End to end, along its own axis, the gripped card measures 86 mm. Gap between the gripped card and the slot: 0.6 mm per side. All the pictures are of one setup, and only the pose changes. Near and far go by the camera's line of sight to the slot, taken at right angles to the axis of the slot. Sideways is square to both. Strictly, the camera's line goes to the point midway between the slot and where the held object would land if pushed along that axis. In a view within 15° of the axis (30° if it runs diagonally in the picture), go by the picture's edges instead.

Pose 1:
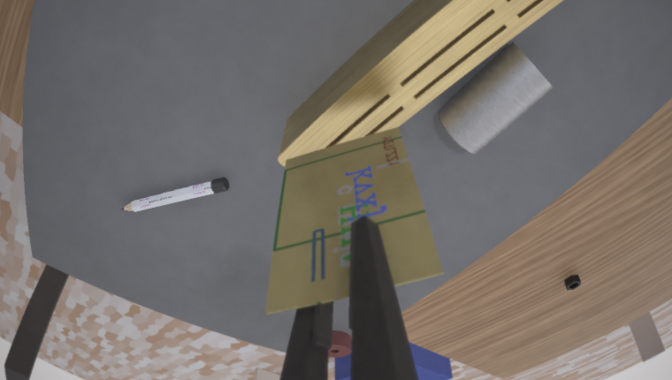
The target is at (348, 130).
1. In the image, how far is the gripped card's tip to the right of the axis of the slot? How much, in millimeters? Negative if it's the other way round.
-3.4

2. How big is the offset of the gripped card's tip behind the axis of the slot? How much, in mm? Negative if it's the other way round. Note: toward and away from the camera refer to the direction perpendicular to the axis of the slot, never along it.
-4.1

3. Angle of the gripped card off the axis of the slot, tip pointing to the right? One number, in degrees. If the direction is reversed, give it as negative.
-2

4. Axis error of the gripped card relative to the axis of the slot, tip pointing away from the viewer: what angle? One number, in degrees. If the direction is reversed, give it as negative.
+6
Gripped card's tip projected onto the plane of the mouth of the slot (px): (341, 123)
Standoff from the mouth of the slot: 17.1 mm

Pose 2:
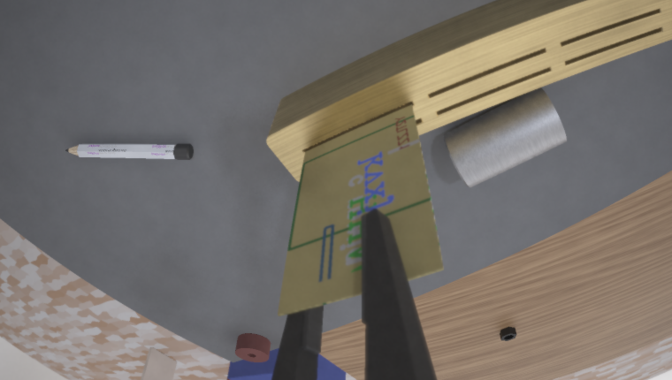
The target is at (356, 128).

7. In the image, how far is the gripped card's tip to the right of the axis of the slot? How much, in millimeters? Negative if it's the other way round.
+0.2

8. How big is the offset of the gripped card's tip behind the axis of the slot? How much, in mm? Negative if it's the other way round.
+0.3

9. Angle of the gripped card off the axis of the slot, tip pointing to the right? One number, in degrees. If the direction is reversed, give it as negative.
0

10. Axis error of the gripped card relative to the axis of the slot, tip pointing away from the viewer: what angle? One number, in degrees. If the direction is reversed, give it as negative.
0
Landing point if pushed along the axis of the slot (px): (356, 129)
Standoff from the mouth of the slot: 0.3 mm

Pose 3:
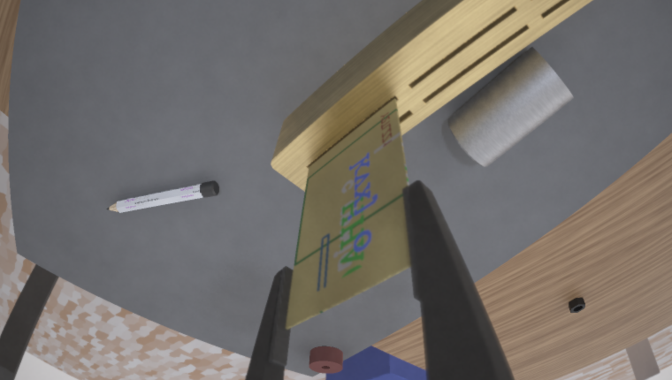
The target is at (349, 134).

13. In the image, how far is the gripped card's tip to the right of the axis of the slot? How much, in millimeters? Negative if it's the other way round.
0.0

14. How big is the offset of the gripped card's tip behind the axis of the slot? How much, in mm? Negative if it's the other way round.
0.0

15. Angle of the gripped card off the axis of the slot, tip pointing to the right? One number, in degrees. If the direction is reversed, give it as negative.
0

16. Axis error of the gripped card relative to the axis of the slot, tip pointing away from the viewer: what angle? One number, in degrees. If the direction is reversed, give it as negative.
0
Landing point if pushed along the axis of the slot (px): (349, 134)
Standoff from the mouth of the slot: 0.2 mm

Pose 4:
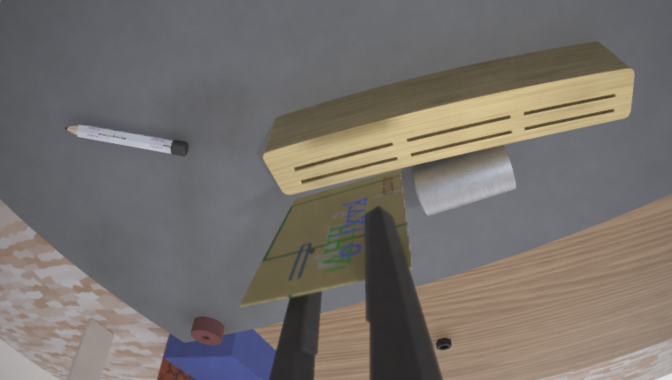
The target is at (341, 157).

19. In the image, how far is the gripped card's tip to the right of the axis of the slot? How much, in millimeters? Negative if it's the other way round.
+2.9

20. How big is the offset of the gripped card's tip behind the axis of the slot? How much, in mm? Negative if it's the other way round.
+0.3

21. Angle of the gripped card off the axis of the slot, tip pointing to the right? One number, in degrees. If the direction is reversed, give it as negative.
+5

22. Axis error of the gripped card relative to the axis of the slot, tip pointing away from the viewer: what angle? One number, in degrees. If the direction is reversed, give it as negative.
+20
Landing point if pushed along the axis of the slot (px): (347, 158)
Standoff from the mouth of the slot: 21.6 mm

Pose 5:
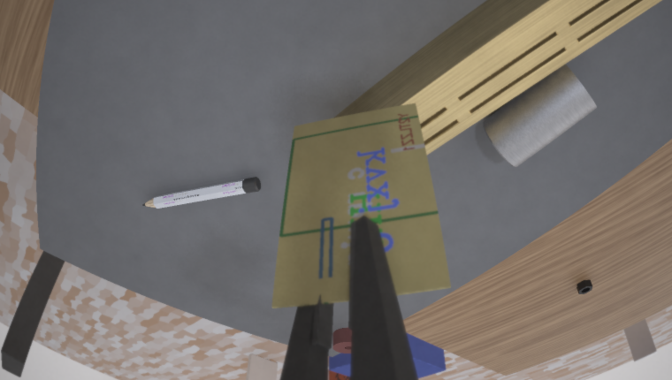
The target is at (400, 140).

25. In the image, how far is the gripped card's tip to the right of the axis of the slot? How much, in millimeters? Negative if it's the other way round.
-20.6

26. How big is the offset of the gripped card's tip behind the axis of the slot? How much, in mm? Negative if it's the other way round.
-24.0

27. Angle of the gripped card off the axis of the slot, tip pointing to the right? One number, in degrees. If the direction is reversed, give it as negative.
0

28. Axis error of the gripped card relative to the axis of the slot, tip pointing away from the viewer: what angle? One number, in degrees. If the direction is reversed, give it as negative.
-4
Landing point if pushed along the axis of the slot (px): (353, 102)
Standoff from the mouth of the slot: 9.9 mm

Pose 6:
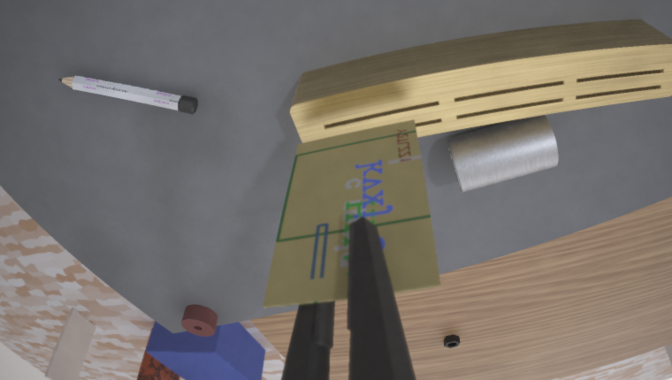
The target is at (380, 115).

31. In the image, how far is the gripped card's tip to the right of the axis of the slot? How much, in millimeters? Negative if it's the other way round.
-11.9

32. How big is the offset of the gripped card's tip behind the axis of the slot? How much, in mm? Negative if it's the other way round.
+2.3

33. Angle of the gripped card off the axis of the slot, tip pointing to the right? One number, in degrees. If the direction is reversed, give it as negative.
+1

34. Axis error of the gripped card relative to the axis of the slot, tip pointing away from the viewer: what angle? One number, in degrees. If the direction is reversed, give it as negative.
0
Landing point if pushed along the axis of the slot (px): (355, 120)
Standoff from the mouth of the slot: 10.4 mm

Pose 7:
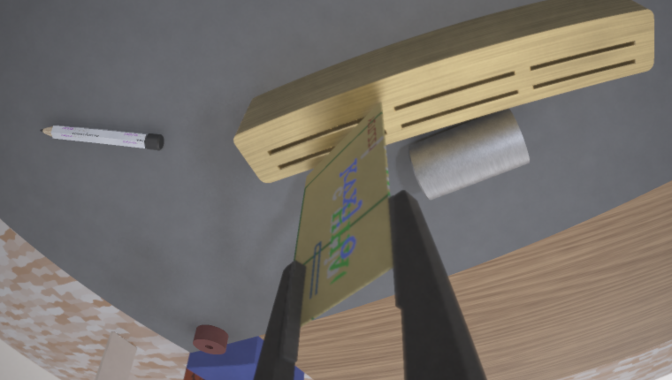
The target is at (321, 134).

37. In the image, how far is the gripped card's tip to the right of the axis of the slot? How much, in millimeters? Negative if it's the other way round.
+9.5

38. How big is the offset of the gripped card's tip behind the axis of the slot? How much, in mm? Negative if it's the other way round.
+1.9

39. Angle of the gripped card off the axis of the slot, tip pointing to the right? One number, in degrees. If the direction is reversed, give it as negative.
0

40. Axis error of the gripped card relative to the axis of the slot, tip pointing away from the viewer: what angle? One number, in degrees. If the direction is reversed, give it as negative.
0
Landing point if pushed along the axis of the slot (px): (341, 140)
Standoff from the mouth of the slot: 1.3 mm

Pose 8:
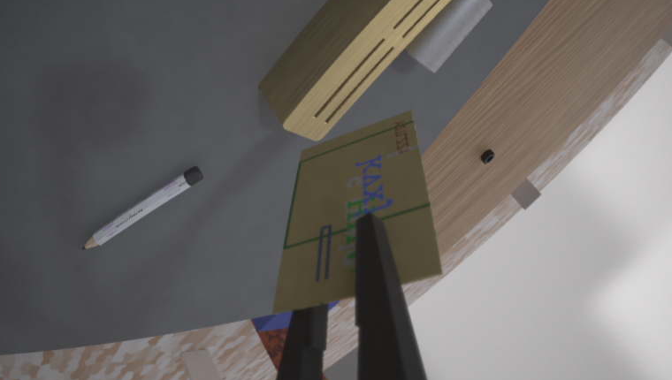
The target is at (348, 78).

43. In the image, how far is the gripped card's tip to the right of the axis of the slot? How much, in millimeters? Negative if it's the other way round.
-14.4

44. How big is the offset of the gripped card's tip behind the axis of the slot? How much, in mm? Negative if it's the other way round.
-9.9

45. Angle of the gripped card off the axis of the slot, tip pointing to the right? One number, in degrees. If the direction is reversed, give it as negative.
+19

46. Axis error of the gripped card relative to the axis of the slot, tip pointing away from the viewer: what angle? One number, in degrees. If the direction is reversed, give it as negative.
+29
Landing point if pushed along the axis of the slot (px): (318, 87)
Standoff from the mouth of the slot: 35.4 mm
